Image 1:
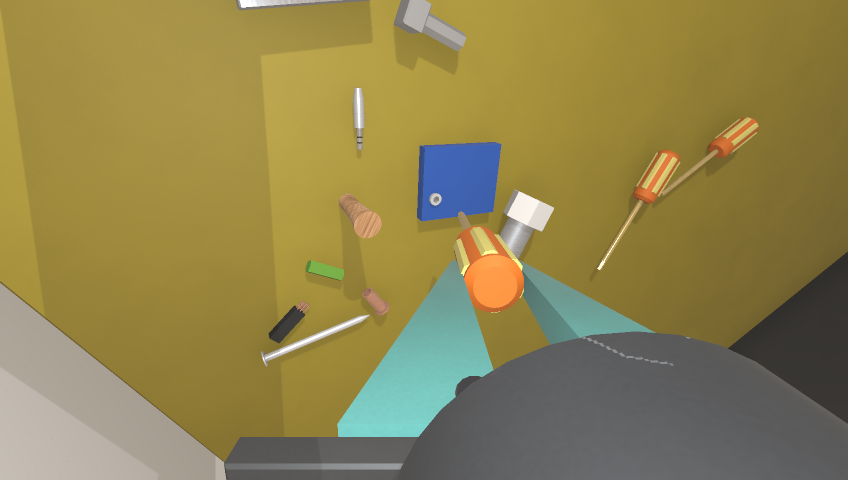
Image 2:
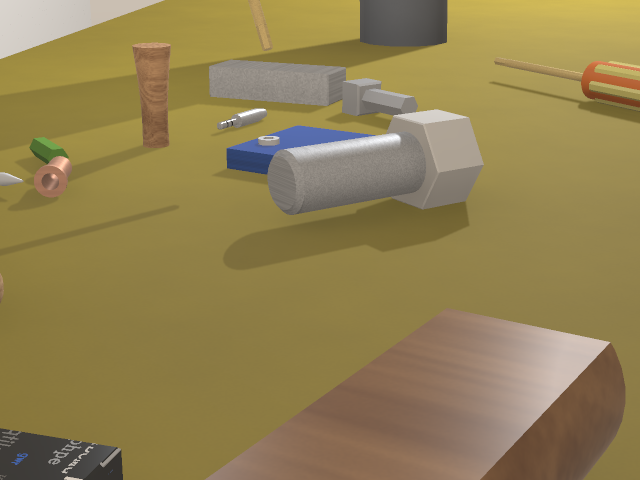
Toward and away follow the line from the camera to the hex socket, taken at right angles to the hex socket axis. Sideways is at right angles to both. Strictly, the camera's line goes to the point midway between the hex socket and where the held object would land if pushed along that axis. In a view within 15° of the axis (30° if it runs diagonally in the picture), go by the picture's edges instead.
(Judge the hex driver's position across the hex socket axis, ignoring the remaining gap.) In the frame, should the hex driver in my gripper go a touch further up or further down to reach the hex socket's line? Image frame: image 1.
down
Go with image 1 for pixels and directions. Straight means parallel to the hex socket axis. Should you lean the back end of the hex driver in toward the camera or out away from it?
away
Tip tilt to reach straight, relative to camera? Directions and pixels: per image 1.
27° toward the camera.
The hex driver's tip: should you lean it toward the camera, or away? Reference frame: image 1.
toward
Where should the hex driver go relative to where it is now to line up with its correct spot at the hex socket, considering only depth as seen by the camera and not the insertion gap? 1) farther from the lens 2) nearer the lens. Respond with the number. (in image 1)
1
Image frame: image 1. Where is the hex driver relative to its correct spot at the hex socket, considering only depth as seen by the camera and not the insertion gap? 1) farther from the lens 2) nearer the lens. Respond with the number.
2
